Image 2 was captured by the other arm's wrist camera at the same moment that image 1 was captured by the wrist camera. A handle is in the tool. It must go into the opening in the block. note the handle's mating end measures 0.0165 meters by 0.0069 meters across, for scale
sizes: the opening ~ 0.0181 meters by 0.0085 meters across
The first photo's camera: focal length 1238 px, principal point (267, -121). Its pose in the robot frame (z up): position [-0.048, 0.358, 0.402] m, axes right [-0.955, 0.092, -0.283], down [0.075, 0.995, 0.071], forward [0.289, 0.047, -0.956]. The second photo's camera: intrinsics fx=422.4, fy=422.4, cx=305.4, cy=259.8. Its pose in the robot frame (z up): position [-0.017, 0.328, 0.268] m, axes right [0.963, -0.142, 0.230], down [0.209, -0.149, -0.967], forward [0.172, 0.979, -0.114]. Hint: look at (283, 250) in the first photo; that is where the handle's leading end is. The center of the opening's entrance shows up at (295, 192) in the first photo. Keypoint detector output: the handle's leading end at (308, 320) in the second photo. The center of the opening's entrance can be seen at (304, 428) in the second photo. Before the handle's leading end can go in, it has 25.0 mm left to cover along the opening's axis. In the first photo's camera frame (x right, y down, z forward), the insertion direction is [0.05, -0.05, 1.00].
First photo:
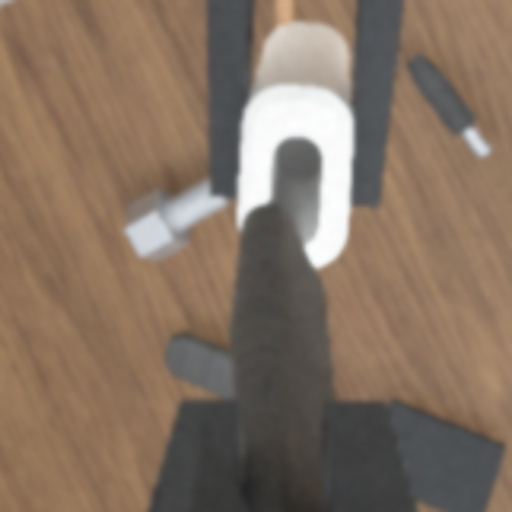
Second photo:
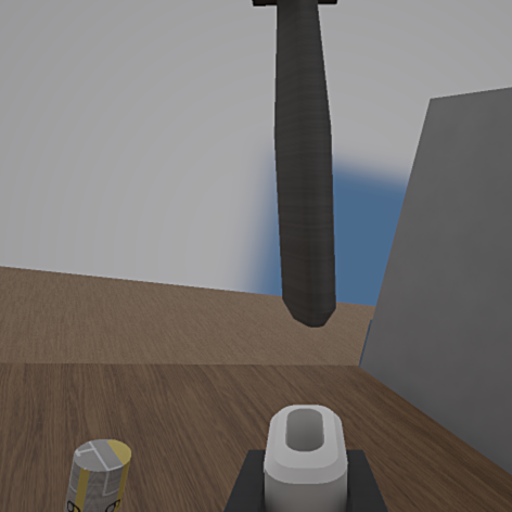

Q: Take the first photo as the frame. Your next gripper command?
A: Swing the handle's tail end 2° left, pivoting on its leading end. Roll it 30° clockwise, as seen from its tail end. Shift the handle 0.8 mm right. Then push it straight in.
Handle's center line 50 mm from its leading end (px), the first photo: (283, 420)
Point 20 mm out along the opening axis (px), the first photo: (291, 235)
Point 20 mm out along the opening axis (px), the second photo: (304, 343)
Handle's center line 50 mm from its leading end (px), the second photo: (299, 77)
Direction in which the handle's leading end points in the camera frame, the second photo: [0.04, 0.98, 0.18]
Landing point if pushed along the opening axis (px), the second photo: (308, 427)
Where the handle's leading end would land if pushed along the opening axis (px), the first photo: (289, 194)
